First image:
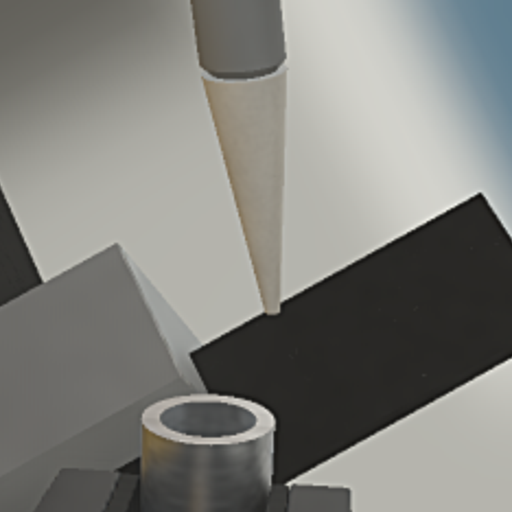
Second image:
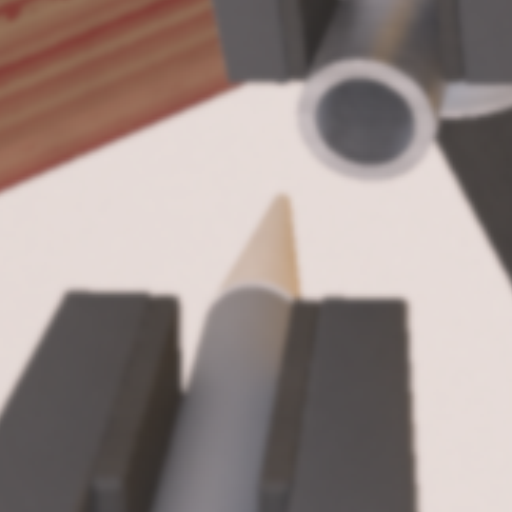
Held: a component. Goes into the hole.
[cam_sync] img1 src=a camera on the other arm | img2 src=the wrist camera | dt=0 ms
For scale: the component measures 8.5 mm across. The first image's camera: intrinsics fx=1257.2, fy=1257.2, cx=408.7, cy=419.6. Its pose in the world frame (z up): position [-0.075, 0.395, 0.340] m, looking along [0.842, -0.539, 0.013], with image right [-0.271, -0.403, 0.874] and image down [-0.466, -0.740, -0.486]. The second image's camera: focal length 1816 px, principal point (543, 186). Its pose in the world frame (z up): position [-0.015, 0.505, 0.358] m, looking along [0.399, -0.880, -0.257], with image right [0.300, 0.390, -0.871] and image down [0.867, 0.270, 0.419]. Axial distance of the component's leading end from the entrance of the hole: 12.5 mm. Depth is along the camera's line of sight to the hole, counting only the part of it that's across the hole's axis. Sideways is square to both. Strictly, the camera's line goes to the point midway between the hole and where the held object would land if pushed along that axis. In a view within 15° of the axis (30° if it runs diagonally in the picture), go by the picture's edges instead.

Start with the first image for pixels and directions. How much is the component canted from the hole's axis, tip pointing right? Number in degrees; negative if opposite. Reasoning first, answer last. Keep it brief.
Tip at (272, 310)
30 mm back along its center line: (239, 31)
If it were straight, that would be at (286, 25)
The difference has a component of 46.7 px left
At about 10.18 px/mm, that's 46.7 / 10.18 = 4.6 mm
Its back end leans asin(4.6 / 30) = 9° that way, so its tip points right
So: +9
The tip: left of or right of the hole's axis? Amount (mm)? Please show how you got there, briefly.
Tip at (272, 310), hole at (208, 418)
Gap along the axis ≈ 12.5 mm
Pushed straight in, it lands at (267, 416)
Its miss has a component of 58.8 px right
Scale that way ≈ 8.98 px/mm
Offset = 58.8 / 8.98 = 6.5 mm
So: 6.5 mm right
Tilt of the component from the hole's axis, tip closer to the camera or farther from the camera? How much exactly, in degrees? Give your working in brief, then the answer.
If it were straight, the component would be seen about 73° from end-on
It's seen about 65° from end-on
Its back end leans 73 - 65 = 8° closer to the camera, so its tip points farther from the camera
So: 8° farther
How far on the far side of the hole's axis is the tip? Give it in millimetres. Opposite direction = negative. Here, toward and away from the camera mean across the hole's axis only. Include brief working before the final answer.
The first image: tip at (272, 310), hole at (208, 418)
The second image: tip at (282, 201), hole at (365, 122)
Let g be the gap along the axis, d the offset away from the first image's camera, and s the offset to the right in the first image
s ≈ 6.5 mm
In the first image it looks 12.0 mm out along the axis: 0.93 g + 0.38 d - 0.01 s = 12.0
In the second image it looks 10.2 mm out along the axis: 0.53 g + 0.75 d + 0.39 s = 10.2
Solving: g = 12.4 mm, d = 1.5 mm
So: +1.5
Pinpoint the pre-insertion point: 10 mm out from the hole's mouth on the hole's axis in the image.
(211, 333)
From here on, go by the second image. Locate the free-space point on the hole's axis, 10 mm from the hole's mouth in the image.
(347, 172)
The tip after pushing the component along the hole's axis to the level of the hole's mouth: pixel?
(307, 137)
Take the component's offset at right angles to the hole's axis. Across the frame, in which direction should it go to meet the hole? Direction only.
right
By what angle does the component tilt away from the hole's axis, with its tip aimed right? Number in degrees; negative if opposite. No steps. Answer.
-4
